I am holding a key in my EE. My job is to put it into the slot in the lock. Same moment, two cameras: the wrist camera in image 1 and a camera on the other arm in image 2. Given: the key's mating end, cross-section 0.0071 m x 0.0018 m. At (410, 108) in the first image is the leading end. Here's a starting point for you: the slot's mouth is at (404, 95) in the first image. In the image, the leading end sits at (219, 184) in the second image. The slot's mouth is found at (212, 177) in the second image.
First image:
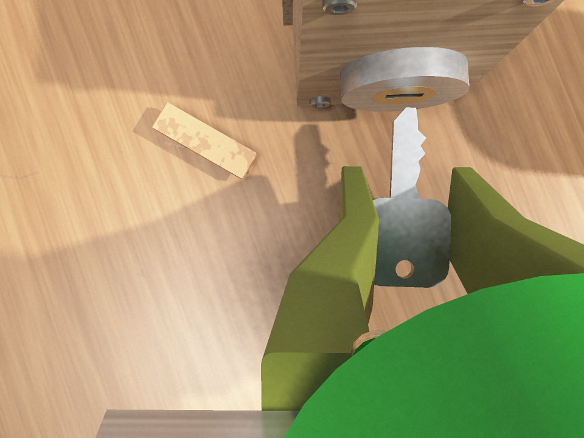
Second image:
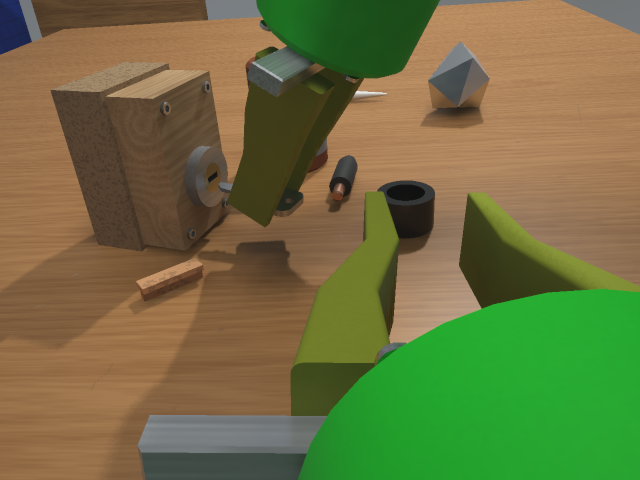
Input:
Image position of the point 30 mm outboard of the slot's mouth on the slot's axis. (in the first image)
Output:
(413, 238)

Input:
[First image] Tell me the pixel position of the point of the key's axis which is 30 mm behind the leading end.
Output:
(404, 246)

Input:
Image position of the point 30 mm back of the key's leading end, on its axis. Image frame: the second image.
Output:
(278, 200)

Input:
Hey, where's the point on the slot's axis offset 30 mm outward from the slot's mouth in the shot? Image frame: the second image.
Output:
(274, 183)

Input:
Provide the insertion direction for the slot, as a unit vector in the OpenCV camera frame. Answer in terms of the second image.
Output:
[-0.93, -0.12, 0.34]

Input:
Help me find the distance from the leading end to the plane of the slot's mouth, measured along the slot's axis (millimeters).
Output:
2 mm

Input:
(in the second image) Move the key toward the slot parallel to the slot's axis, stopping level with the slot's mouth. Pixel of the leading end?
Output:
(216, 184)

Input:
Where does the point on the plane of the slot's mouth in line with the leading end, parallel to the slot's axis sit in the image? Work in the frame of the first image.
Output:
(409, 100)

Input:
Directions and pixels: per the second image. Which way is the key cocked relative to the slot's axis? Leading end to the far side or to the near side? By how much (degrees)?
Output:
Far side, 1.2 degrees

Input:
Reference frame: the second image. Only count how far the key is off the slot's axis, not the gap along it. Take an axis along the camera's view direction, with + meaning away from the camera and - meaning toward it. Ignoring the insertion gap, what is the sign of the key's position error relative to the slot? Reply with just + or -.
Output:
+

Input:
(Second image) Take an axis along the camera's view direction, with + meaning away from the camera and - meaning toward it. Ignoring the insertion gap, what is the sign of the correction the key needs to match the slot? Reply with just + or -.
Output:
-

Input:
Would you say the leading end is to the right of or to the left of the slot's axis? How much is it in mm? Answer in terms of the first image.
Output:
Right, 1 mm

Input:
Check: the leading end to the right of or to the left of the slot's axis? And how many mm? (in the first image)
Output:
Right, 1 mm
